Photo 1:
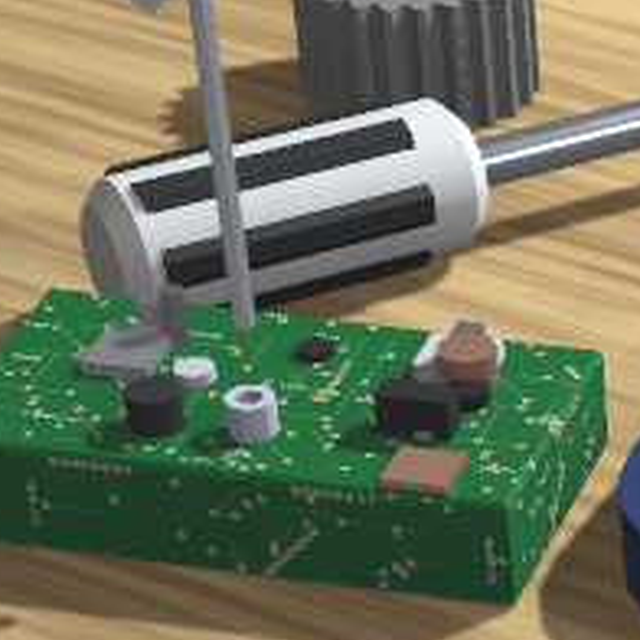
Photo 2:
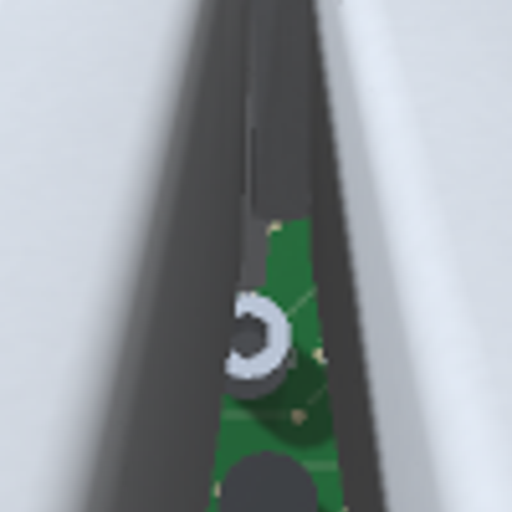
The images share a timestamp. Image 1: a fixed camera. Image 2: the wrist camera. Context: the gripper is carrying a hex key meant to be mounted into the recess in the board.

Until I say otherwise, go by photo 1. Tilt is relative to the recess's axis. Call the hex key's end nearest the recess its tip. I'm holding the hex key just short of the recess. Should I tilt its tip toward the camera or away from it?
Toward the camera.

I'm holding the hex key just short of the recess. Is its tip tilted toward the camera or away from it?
Away from the camera.
